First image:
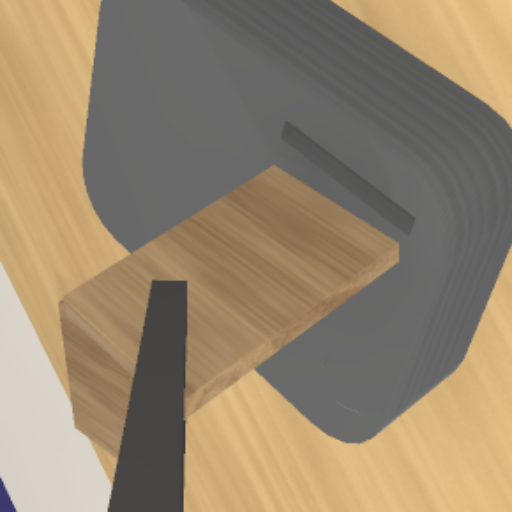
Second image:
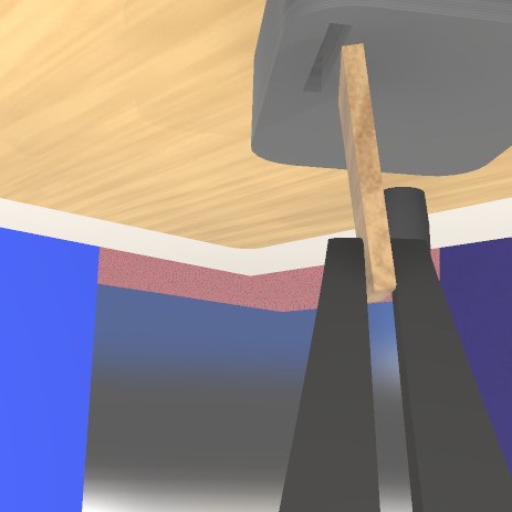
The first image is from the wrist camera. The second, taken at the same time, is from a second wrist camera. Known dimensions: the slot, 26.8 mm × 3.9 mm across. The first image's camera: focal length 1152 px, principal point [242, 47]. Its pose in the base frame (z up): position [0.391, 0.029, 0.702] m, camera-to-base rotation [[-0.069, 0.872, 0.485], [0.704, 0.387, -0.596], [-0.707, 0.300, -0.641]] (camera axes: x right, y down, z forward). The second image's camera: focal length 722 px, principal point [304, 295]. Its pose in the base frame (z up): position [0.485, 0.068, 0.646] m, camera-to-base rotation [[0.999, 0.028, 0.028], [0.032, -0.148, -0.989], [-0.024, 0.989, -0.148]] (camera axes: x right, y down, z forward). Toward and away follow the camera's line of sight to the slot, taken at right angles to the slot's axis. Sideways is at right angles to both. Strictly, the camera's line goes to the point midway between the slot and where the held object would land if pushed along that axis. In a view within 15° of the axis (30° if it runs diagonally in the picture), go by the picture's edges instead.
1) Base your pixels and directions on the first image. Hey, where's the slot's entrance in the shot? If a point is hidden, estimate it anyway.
[345, 176]

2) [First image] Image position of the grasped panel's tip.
[334, 210]

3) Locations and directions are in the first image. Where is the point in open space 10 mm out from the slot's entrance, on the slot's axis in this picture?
[300, 201]

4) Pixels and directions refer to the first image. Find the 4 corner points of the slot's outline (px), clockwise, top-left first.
[285, 119], [415, 218], [409, 237], [280, 138]

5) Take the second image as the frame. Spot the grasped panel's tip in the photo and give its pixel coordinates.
[349, 74]

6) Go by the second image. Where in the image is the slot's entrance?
[325, 61]

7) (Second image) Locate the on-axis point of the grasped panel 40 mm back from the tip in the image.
[378, 292]

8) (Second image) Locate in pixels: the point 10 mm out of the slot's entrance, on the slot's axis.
[324, 113]

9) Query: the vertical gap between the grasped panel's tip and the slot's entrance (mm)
3 mm

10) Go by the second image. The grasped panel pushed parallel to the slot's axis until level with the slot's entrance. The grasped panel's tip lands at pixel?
[349, 59]

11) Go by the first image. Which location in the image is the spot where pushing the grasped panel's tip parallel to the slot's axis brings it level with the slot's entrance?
[347, 202]

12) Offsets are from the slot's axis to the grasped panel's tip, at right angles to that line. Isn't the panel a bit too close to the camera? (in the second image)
Yes

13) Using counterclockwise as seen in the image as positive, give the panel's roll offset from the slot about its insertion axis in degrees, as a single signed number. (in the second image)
11

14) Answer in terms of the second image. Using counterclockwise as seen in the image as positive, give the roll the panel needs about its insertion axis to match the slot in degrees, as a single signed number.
-11

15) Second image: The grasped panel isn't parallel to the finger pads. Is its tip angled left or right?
left

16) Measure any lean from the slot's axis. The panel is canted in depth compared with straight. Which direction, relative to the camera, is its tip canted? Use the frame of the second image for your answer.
Toward the camera

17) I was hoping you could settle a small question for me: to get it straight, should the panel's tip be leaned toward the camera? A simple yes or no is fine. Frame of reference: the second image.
No

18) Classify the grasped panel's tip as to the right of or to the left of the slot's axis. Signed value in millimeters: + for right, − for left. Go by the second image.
4

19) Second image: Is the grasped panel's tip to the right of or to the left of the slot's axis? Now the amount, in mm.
right, 4 mm

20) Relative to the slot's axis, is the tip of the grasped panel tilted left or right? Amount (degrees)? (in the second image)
left, 8°

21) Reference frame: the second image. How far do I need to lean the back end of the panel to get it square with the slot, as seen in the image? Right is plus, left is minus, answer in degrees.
-8°

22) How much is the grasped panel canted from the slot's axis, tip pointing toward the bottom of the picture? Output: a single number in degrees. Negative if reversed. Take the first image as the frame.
-3
